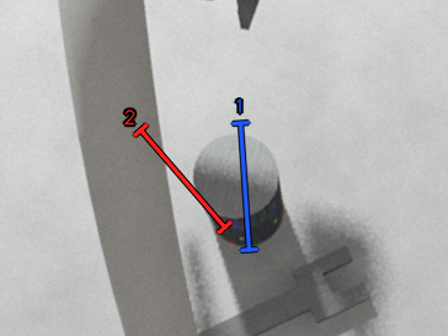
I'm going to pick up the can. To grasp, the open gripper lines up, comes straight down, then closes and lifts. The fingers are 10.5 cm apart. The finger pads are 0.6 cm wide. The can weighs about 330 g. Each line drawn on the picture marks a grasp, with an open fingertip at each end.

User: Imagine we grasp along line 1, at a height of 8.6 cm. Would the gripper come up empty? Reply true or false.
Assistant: false
